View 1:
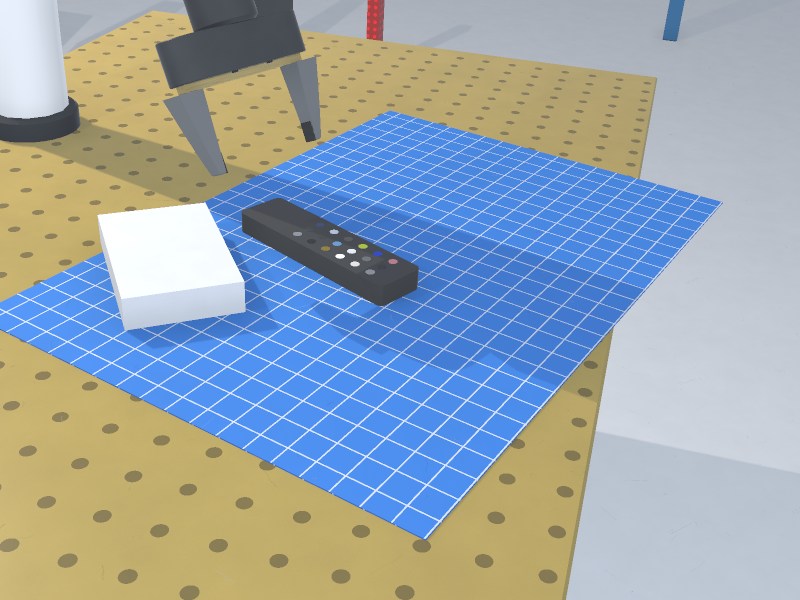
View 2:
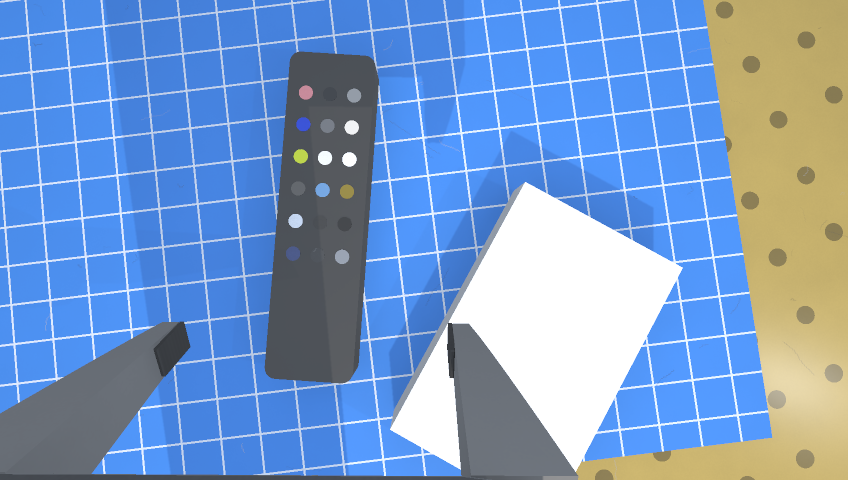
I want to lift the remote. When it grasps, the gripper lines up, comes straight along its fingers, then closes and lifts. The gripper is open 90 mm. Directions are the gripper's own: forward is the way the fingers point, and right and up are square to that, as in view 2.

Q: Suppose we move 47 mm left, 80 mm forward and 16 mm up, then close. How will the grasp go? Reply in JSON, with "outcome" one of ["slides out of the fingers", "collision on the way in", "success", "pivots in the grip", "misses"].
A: {"outcome": "collision on the way in"}

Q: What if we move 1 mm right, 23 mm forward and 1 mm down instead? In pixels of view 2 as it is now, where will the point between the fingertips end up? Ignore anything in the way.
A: (334, 303)

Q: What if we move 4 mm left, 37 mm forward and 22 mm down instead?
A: (332, 327)

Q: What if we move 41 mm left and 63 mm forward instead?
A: (264, 257)

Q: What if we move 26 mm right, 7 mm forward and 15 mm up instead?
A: (393, 285)
